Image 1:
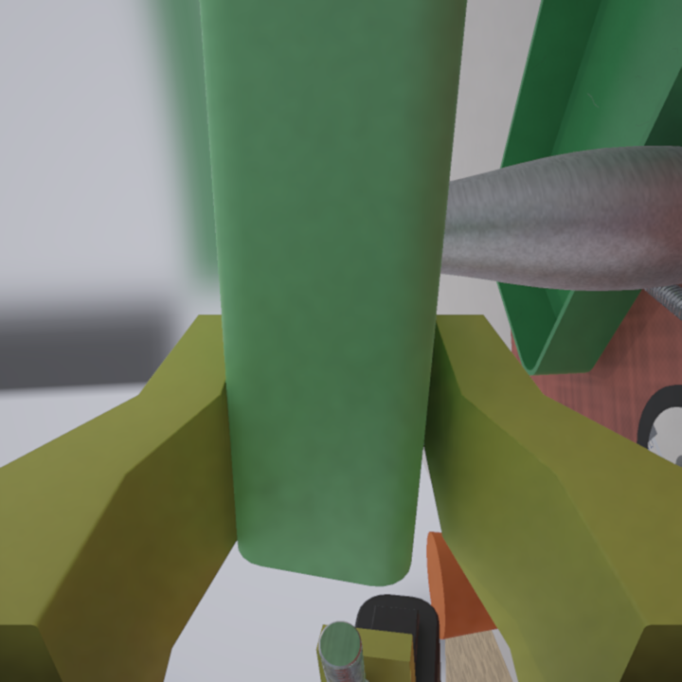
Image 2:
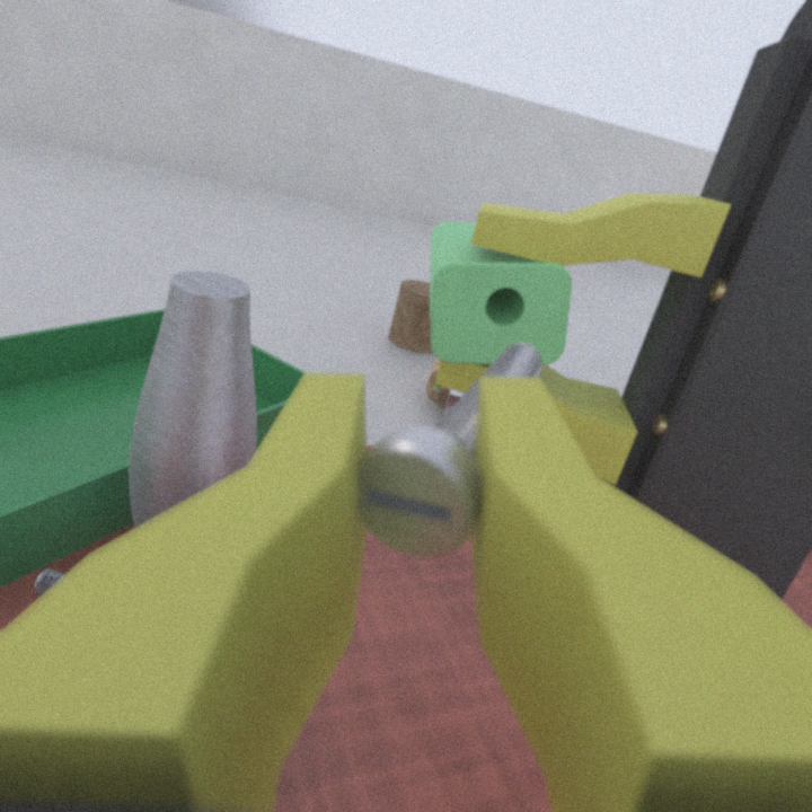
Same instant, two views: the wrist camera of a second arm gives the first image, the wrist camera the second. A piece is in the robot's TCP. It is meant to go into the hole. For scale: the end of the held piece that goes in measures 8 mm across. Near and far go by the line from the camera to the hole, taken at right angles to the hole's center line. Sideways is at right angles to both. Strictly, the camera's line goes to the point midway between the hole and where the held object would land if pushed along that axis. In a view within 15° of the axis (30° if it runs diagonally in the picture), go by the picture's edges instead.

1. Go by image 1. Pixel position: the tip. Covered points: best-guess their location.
(339, 643)

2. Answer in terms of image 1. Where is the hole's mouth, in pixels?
(324, 501)

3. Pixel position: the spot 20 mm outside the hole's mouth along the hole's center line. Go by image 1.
(323, 595)

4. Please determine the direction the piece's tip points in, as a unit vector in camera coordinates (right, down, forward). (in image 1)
[-0.06, -0.72, -0.69]

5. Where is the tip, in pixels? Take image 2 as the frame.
(522, 361)

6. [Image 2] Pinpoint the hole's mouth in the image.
(505, 306)

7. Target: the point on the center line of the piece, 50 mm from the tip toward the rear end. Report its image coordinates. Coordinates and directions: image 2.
(425, 483)

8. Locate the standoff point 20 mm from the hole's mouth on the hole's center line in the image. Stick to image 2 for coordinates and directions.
(516, 330)

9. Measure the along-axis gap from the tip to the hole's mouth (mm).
30.7 mm

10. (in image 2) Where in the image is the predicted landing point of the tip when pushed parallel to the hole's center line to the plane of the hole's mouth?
(503, 319)

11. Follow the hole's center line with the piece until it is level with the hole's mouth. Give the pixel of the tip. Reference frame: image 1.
(344, 504)

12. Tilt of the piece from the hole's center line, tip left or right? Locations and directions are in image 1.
left

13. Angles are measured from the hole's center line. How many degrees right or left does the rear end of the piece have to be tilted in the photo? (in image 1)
4.3° left.

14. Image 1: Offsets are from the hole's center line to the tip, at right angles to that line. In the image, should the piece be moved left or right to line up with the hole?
Left

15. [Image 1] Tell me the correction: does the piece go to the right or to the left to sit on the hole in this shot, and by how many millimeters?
To the left, 3.0 millimeters

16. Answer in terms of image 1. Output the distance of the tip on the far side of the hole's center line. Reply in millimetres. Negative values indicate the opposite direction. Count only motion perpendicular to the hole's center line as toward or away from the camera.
-0.5

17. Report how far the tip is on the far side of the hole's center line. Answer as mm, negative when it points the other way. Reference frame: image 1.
-0.5

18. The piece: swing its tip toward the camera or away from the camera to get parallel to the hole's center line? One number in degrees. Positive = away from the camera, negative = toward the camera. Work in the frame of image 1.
+20.7

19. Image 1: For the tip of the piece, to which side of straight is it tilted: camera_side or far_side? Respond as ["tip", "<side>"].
["tip", "camera_side"]

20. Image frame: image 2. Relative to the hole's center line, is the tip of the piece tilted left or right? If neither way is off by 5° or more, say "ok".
right

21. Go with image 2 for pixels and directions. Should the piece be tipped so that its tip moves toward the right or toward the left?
Its tip should move toward the left.
